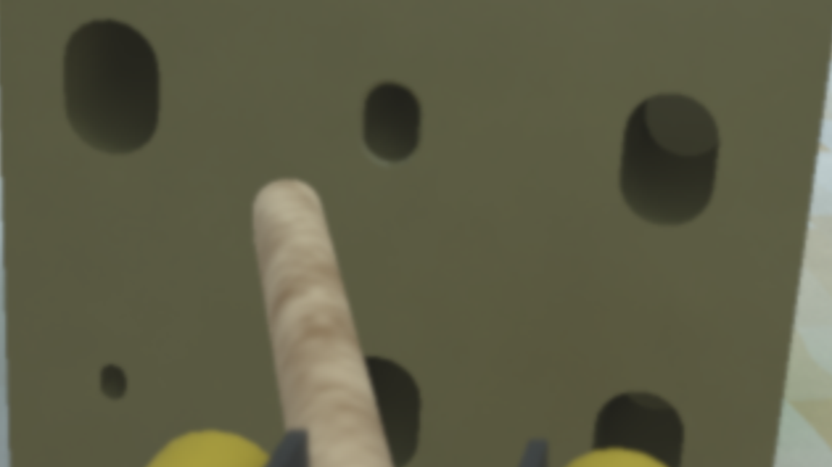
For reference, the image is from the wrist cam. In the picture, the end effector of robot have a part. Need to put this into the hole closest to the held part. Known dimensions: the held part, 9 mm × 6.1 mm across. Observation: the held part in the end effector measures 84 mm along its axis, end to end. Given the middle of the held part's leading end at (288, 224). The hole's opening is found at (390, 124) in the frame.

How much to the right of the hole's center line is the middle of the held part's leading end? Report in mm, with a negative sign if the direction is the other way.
-1.1
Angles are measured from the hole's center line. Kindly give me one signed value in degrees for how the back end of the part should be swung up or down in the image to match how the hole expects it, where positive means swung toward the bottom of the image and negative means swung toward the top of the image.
-3°
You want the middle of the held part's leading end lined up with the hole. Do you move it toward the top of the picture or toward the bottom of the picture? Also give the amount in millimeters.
up, 0.2 mm
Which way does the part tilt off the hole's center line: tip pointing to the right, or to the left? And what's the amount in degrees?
left, 21°
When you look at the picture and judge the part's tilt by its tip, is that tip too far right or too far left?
The tip is too far left.
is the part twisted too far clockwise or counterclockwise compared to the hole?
counterclockwise
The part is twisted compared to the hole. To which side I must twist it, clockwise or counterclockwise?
Clockwise
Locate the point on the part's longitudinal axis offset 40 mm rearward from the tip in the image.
(329, 414)
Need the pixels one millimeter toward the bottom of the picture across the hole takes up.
8.7
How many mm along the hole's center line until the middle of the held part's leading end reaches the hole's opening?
34.8 mm
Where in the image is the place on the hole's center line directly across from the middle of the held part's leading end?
(299, 222)
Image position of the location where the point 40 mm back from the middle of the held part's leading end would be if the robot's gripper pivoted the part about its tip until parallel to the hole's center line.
(119, 402)
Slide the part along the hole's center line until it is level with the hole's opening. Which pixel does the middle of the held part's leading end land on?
(381, 125)
